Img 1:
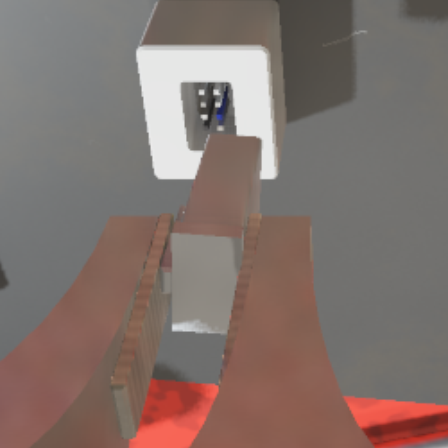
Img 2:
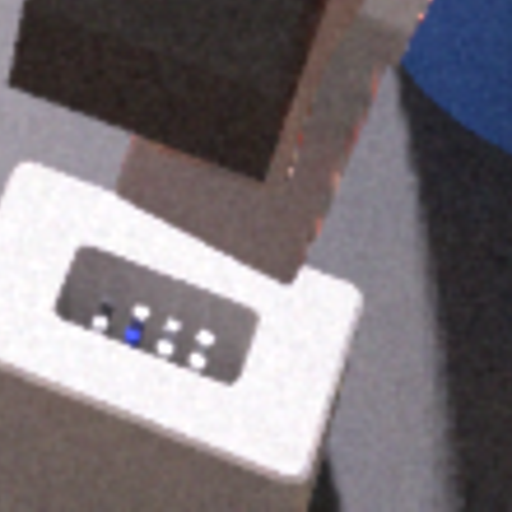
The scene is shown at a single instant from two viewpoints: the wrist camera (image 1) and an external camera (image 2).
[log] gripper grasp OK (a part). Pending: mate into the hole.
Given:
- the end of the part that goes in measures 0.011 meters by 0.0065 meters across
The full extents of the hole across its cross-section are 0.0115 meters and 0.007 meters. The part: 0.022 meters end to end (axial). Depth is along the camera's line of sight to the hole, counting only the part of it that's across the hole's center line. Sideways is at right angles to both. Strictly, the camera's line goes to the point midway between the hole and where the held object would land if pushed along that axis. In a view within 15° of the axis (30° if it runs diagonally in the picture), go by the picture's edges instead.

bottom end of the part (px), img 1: (234, 172)
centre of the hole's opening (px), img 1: (209, 117)
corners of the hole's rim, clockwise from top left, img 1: (178, 81), (231, 81), (238, 151), (188, 151)
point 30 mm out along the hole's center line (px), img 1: (169, 269)
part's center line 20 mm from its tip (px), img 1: (208, 274)
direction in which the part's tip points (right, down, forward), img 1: [0.00, -0.45, 0.89]
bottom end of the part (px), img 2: (216, 210)
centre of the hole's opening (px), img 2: (156, 313)
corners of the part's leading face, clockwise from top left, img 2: (145, 130), (324, 223), (289, 294), (107, 197)
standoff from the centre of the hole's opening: 15.7 mm
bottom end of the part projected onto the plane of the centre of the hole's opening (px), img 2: (174, 392)
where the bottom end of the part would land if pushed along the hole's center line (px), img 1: (249, 101)
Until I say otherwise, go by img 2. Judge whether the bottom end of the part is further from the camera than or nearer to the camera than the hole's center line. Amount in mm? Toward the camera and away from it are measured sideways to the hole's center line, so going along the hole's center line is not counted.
nearer, 5.8 mm
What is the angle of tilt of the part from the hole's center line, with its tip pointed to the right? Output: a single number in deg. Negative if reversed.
-5.4
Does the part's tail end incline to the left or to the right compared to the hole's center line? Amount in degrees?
right, 5.4 deg
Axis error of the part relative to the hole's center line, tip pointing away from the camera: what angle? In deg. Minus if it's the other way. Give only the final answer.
0.5
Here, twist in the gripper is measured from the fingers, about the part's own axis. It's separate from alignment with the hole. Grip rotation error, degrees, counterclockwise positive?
-5.3°
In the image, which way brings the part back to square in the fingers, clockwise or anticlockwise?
anticlockwise
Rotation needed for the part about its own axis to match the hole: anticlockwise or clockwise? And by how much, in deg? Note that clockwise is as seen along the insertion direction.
anticlockwise, 5.3 deg
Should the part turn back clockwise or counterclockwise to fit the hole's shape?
counterclockwise
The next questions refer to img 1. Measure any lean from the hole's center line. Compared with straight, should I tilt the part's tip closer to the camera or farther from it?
Closer to the camera.
